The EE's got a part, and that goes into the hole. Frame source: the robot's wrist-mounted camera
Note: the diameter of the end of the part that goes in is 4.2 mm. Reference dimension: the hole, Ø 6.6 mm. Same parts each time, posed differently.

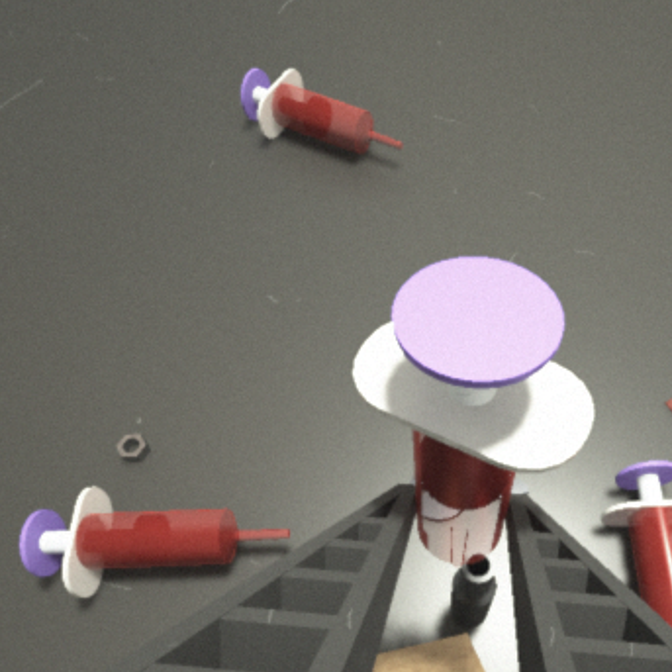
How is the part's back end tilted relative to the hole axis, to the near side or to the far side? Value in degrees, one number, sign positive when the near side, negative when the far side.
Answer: -7

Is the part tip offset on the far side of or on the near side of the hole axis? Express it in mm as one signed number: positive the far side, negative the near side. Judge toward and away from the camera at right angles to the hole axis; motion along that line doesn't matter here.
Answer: -2.7

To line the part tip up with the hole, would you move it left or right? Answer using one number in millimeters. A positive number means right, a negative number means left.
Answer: 5.8
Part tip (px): (456, 561)

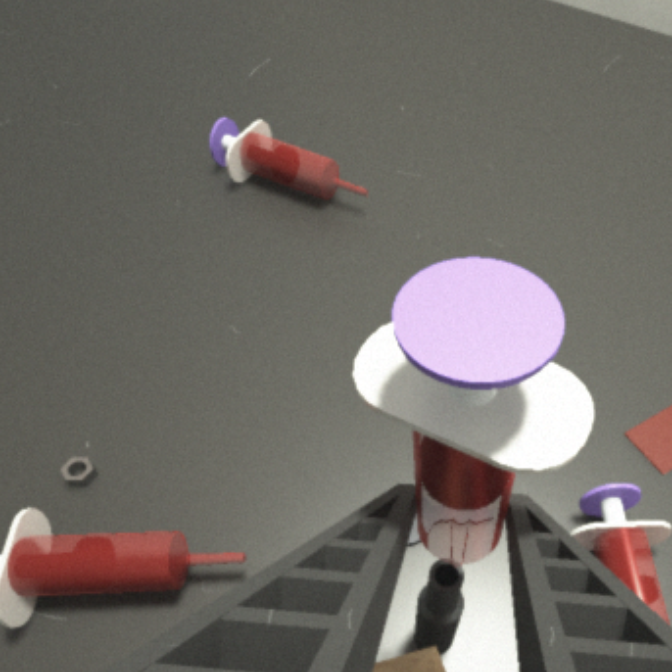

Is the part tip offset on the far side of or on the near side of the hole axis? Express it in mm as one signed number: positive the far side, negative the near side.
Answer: 1.8

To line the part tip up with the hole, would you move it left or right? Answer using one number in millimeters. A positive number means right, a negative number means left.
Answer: -1.7
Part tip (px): (456, 561)
